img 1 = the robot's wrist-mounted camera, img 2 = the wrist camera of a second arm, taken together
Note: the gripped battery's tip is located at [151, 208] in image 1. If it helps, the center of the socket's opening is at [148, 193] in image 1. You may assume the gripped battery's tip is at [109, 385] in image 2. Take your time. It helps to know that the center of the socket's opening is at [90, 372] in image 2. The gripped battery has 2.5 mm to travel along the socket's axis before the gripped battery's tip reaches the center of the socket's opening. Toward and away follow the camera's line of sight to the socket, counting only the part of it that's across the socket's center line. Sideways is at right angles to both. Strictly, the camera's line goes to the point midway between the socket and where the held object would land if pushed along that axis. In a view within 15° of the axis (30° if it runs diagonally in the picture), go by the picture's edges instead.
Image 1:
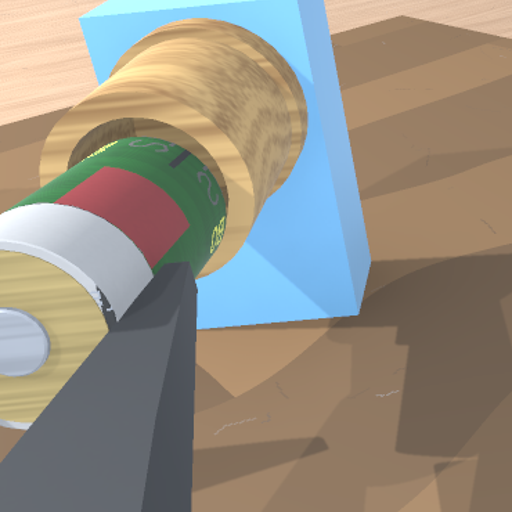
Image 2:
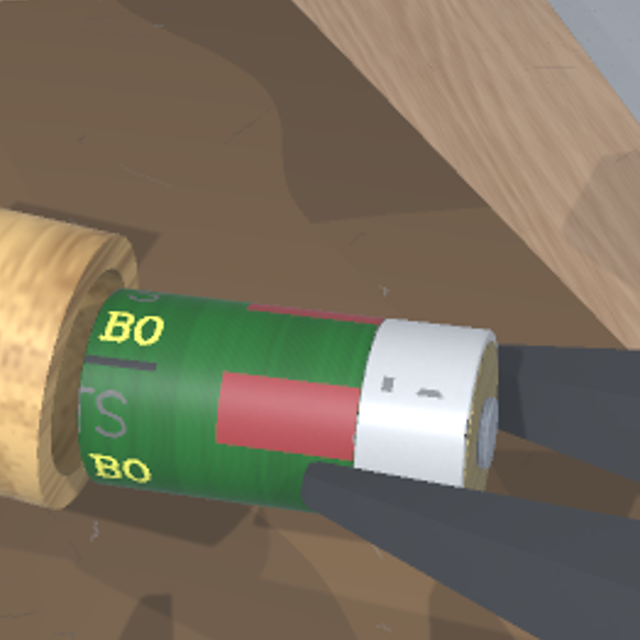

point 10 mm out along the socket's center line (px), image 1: [128, 217]
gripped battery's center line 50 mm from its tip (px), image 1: [13, 339]
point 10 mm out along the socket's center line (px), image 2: [162, 389]
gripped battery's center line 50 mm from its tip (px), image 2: [482, 432]
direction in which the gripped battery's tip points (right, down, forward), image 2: [-0.97, -0.11, 0.22]
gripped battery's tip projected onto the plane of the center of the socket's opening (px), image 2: [92, 381]
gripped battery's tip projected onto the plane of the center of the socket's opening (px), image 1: [156, 202]

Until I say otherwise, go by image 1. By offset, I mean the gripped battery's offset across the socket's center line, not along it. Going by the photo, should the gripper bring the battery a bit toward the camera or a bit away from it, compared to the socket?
A bit toward the camera, 0.7 mm.

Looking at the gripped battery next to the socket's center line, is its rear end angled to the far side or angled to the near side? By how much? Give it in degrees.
near side, 5.4°

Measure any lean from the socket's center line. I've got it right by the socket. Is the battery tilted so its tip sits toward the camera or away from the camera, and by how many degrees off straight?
Tip away from the camera, 5.4°

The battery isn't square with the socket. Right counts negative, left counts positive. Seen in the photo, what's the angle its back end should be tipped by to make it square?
-4.0°

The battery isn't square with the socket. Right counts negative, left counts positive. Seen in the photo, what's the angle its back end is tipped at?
4.0°

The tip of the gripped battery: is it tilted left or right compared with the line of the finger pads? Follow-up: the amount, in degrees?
left, 1.6°

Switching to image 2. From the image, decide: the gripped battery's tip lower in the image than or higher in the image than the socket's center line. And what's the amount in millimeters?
lower, 1.1 mm

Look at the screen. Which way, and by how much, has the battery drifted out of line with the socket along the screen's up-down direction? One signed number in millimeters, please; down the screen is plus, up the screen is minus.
+1.1 mm
